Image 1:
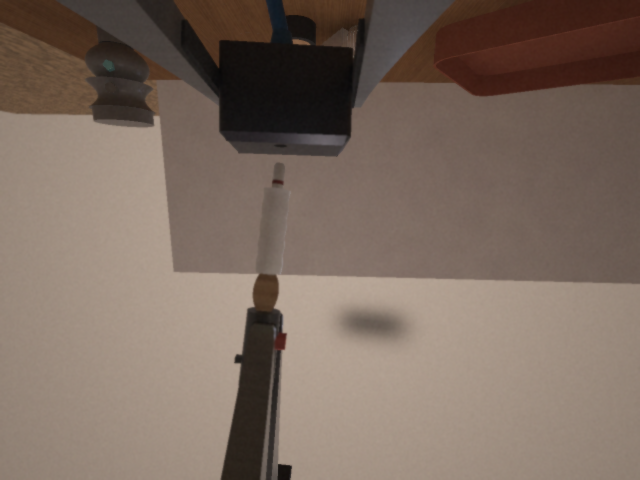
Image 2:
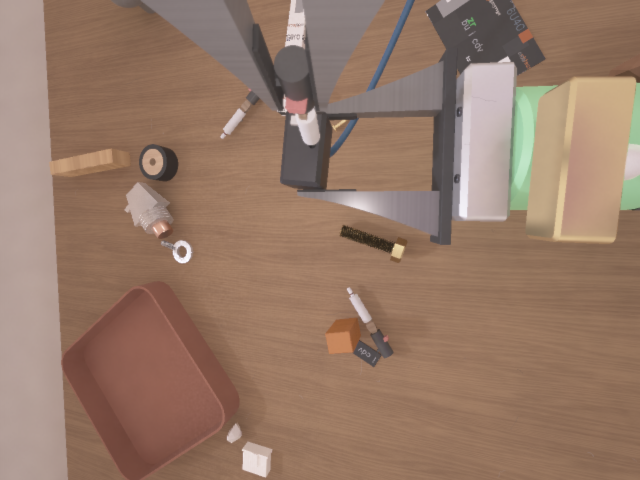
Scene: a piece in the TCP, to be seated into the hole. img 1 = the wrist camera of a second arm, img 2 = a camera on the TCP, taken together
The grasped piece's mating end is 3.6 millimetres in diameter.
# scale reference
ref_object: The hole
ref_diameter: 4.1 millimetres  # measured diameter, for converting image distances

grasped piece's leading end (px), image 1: (279, 163)
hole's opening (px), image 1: (280, 145)
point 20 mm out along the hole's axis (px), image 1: (279, 208)
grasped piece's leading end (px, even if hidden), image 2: (312, 142)
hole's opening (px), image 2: (312, 144)
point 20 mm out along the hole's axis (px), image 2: (304, 134)
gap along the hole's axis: 5.9 mm
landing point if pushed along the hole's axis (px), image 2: (314, 144)
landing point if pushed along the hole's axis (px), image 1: (280, 144)
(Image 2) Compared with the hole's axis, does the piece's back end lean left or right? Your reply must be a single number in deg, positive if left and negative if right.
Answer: -6
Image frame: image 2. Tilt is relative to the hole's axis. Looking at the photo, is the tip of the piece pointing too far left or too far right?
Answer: It's pointing too far left.
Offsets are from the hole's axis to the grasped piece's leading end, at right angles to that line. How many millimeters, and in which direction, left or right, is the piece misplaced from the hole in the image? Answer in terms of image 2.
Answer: 1.4 mm, right
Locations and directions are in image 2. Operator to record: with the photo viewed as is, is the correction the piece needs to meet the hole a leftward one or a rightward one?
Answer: Leftward
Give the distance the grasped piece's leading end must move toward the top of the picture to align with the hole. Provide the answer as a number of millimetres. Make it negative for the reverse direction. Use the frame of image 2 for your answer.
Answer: +0.1
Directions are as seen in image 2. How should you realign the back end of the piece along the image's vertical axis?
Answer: Tilt it down
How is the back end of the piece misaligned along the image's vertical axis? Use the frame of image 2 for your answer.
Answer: Tilted up
